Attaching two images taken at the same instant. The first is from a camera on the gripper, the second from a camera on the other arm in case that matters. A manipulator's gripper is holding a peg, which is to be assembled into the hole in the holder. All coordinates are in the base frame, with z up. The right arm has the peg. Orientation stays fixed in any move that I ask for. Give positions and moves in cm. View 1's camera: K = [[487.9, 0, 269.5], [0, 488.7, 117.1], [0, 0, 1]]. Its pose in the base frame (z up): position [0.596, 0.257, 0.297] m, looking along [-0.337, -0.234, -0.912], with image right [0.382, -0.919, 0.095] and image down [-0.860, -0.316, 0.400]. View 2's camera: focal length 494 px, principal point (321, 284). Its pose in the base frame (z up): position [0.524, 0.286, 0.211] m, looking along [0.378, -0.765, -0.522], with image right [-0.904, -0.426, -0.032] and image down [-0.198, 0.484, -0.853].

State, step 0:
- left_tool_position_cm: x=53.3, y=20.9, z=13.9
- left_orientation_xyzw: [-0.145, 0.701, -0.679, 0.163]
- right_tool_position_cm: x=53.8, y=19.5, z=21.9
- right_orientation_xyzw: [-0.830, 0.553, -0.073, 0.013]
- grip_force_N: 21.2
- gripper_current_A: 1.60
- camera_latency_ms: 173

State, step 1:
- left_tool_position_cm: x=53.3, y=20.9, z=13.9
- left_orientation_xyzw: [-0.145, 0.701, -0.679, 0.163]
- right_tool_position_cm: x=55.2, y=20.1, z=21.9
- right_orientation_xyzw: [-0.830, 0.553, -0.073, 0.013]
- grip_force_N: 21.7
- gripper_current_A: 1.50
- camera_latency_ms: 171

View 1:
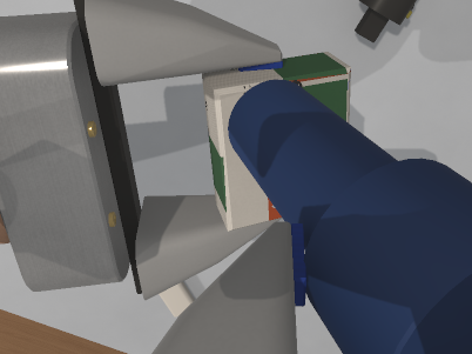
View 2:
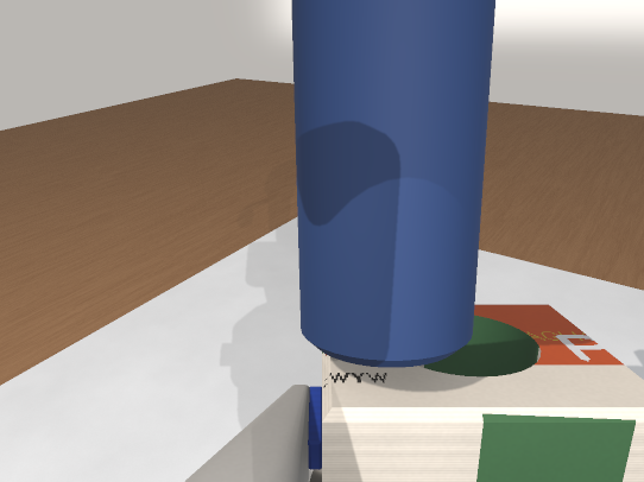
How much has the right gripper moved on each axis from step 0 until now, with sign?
x=1.4, y=0.6, z=0.0

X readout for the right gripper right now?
55.2

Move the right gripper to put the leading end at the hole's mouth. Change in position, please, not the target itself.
x=-1.0, y=-1.4, z=-0.8

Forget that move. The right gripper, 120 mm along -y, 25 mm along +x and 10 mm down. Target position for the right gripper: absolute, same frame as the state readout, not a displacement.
x=57.7, y=8.1, z=20.9
